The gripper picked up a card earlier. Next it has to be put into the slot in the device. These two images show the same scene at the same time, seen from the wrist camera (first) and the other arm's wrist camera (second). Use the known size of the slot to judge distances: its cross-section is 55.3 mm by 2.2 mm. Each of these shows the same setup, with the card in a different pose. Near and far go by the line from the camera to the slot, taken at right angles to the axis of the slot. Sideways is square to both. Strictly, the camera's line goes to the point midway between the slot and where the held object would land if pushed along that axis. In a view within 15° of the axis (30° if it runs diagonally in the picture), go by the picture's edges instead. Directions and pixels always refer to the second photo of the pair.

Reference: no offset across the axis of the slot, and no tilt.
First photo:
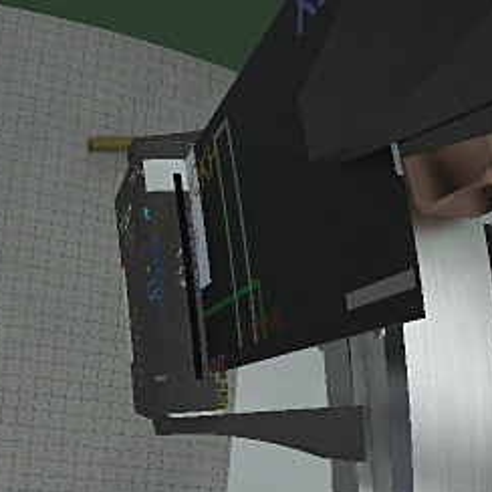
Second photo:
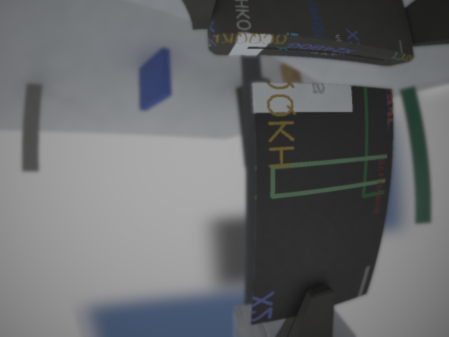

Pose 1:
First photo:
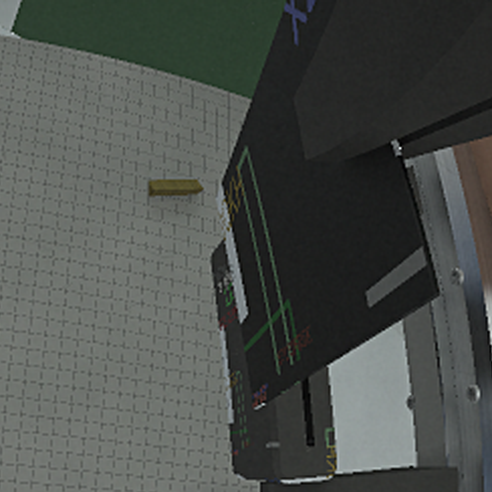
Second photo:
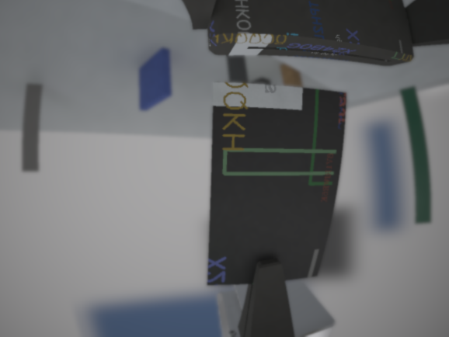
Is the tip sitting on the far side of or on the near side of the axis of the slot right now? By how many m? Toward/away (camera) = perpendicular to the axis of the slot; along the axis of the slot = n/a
Far side, 0.0121 m
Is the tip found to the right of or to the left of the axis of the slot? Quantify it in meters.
Left, 0.0167 m
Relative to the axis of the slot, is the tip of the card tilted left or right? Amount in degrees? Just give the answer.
Right, 5.1°
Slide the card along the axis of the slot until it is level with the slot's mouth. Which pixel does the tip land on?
(284, 62)

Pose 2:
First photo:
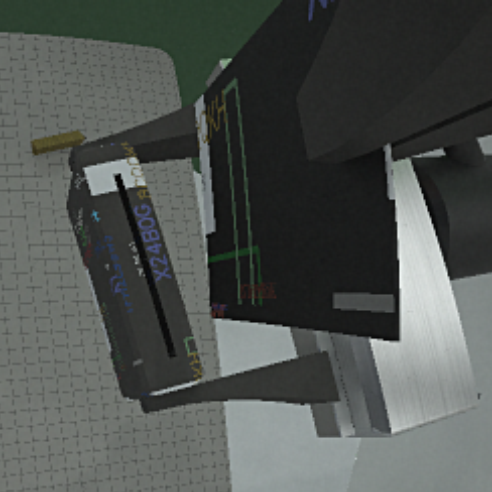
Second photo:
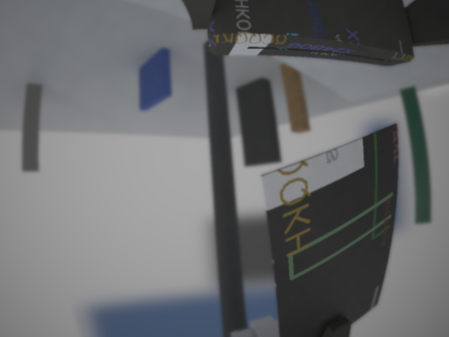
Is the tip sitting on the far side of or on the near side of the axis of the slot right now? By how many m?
Near side, 0.0121 m
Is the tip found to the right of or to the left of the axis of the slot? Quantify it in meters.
Right, 0.0031 m
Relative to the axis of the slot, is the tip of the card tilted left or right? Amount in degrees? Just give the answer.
Left, 6.1°
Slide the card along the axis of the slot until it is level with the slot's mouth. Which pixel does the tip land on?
(340, 41)
